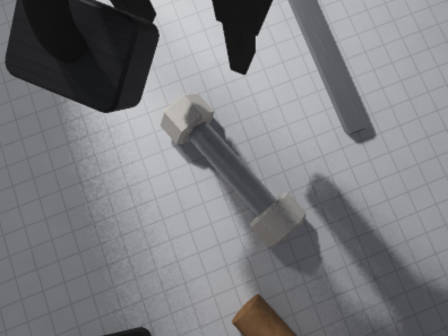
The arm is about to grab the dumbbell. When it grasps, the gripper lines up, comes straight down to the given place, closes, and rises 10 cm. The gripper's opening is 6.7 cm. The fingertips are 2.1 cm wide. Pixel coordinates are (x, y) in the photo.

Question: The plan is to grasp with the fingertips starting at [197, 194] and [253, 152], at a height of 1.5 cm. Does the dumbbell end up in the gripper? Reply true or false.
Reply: true
